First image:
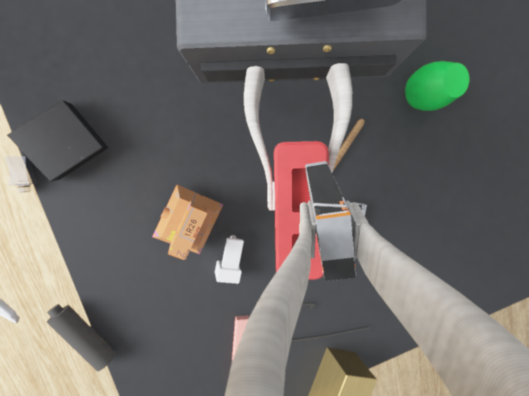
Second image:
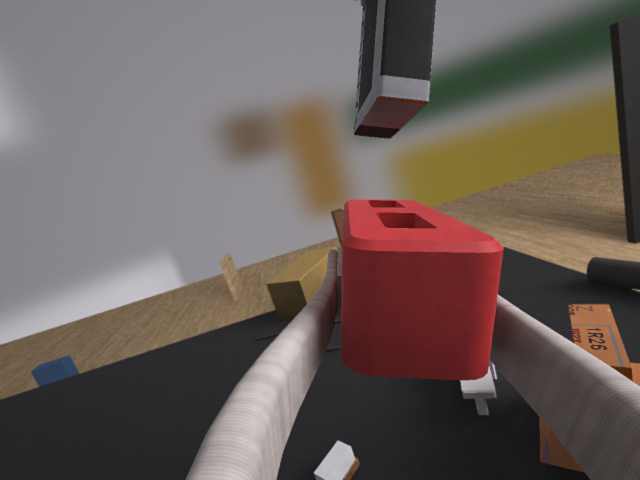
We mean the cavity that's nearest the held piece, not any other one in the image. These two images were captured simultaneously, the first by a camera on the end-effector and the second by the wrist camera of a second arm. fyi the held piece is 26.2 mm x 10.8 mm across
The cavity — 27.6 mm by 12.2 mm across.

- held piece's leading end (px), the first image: (319, 186)
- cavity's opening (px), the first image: (301, 190)
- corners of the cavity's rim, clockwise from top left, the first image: (291, 168), (311, 167), (311, 212), (291, 212)
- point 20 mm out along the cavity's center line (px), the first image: (305, 197)
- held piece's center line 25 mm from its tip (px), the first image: (325, 208)
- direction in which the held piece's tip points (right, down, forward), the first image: [0.08, -0.41, 0.91]
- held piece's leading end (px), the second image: (385, 121)
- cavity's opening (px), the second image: (402, 219)
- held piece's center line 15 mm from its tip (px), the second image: (390, 58)
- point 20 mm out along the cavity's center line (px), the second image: (406, 143)
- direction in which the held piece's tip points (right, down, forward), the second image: [-0.07, 1.00, 0.01]
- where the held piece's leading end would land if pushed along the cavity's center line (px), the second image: (381, 222)
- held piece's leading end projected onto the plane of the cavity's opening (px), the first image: (312, 179)
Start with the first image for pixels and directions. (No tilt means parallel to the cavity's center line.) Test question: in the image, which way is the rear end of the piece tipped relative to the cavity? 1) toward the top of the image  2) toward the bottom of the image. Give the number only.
2
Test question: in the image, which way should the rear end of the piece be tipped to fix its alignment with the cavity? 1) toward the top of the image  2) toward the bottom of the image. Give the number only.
1
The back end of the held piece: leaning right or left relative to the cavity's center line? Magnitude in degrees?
3° left
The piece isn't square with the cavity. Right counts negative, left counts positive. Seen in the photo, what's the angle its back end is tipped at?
3°
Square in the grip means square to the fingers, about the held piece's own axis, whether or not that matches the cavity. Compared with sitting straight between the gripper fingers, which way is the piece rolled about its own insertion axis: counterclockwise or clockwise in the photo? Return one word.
counterclockwise
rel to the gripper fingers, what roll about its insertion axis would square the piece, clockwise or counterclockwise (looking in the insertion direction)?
clockwise
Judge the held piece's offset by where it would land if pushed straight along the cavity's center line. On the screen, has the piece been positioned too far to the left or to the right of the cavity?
It has been positioned too far to the right.
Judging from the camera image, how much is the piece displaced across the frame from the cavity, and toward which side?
6 mm toward the right
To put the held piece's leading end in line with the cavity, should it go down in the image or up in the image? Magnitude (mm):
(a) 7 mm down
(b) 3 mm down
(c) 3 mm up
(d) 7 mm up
a
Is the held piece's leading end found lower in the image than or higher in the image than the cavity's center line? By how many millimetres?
7 mm higher
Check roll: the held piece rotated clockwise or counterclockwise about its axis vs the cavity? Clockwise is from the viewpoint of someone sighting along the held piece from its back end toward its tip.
counterclockwise
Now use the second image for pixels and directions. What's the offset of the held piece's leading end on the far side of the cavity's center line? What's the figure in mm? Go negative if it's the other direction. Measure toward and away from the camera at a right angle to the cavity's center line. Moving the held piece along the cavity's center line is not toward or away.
-7
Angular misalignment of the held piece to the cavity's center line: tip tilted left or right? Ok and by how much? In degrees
1° left
